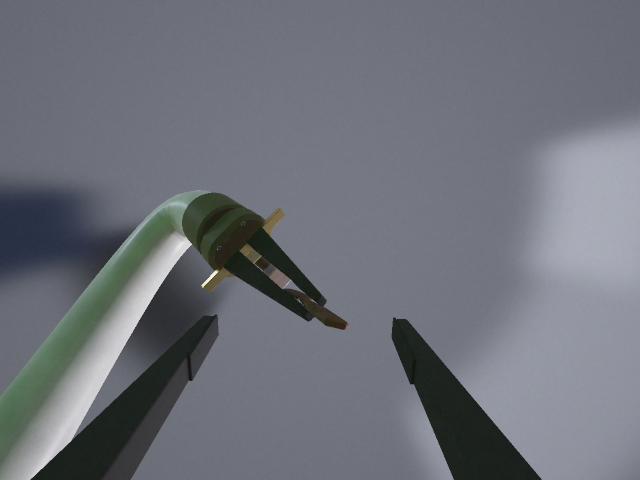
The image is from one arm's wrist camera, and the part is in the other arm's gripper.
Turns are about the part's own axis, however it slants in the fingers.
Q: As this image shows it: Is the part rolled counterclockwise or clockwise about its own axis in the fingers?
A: Counterclockwise
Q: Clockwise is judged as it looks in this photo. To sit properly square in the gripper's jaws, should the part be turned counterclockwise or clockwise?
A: Clockwise
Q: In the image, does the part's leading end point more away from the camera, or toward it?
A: Toward
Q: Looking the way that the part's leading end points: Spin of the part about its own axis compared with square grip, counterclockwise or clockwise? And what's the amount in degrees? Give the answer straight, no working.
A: Clockwise, 26°
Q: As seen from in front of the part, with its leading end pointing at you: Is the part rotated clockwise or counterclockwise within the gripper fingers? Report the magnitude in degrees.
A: Counterclockwise, 26°
